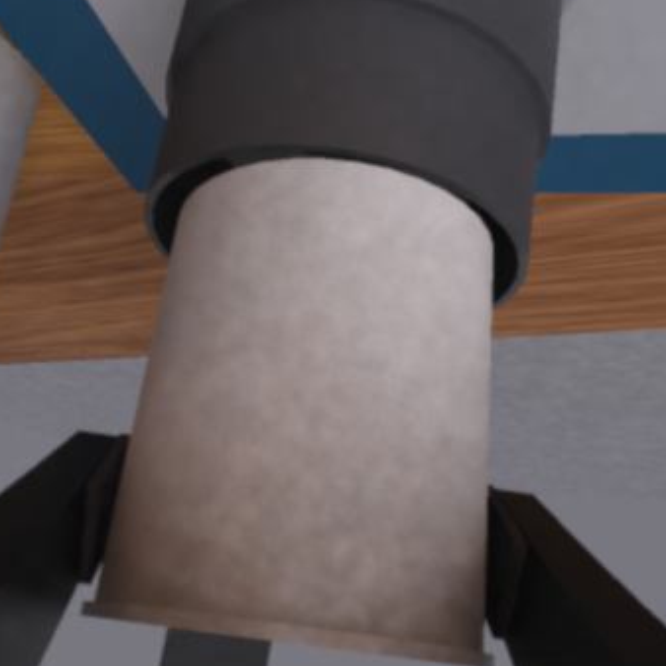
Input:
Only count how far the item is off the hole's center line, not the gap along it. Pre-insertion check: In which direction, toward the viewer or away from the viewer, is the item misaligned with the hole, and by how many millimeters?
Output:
Toward the viewer, 9.5 mm
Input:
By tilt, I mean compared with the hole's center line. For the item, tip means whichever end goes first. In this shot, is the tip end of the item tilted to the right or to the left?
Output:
It's tilted to the left.
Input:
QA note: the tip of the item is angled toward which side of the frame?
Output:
Left
